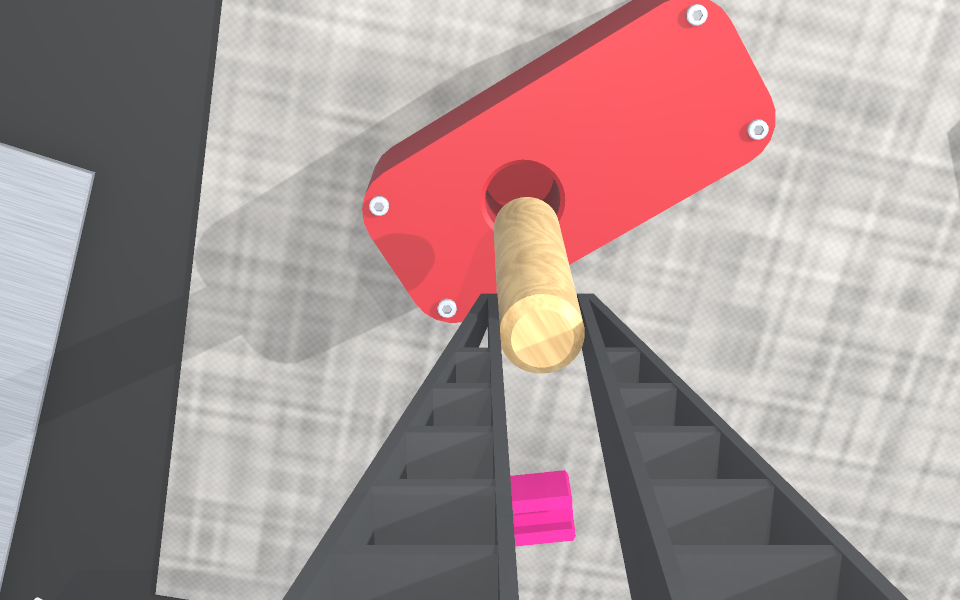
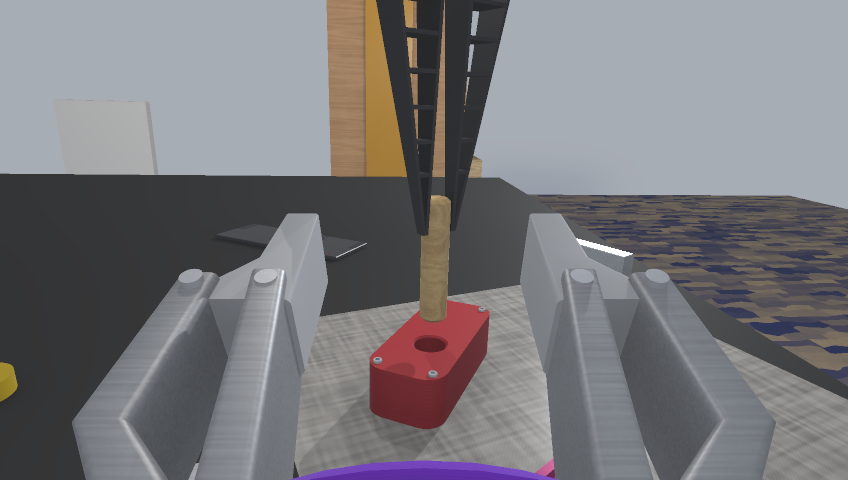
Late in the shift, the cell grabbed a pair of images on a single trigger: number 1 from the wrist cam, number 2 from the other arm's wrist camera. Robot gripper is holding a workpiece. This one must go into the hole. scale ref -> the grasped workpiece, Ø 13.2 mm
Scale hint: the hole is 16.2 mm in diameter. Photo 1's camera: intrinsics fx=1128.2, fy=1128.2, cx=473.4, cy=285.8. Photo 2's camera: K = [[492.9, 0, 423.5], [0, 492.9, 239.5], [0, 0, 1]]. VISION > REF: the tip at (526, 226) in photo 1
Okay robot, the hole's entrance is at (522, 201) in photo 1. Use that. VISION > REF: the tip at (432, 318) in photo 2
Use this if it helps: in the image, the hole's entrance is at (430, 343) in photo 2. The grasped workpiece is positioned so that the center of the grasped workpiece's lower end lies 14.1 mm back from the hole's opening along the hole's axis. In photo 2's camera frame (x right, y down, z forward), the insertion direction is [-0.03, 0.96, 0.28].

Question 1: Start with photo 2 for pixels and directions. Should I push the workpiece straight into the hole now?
Yes. It's lined up and straight, so guide it straight in.
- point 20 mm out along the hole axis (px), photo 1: (526, 228)
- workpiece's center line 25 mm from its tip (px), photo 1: (531, 265)
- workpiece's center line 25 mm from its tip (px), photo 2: (434, 270)
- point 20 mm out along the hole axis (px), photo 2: (431, 306)
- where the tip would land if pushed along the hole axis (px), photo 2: (431, 344)
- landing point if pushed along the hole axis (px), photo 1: (523, 207)
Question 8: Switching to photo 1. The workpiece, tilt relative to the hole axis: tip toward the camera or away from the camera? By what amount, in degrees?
0°
